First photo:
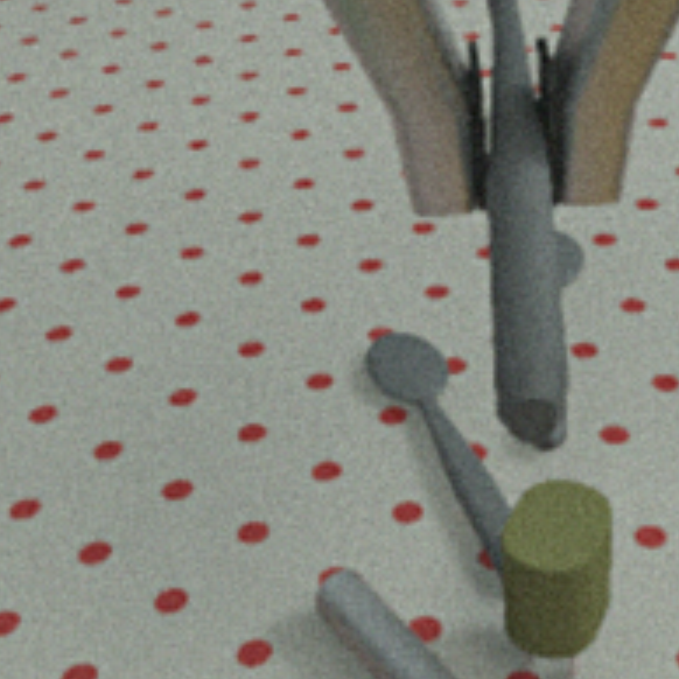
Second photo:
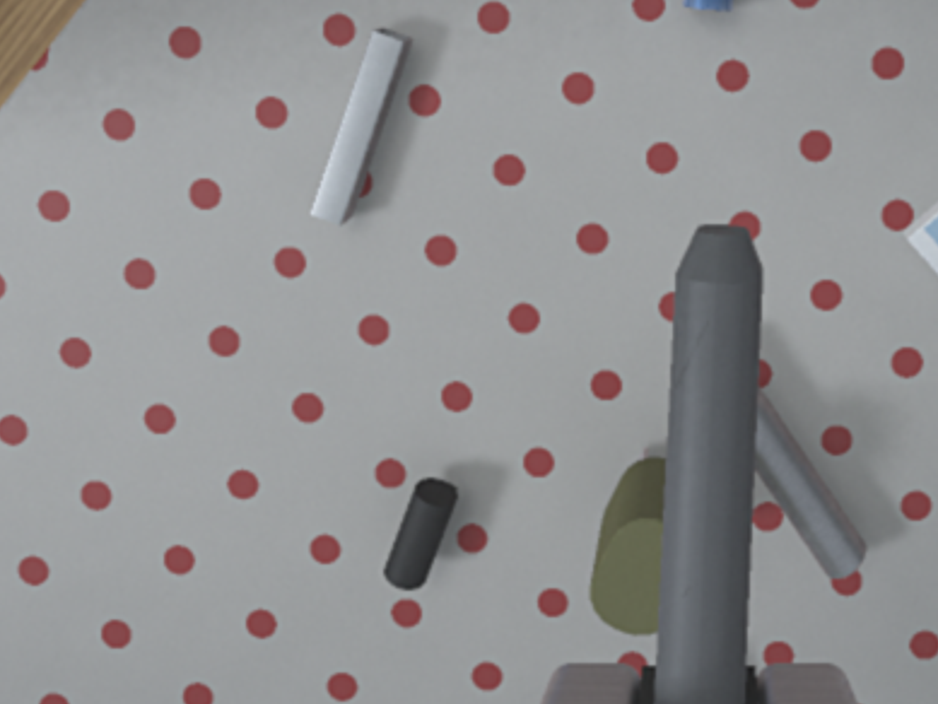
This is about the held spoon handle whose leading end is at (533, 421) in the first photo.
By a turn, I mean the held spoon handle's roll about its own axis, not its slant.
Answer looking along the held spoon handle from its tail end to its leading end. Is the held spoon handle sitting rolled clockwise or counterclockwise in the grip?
counterclockwise
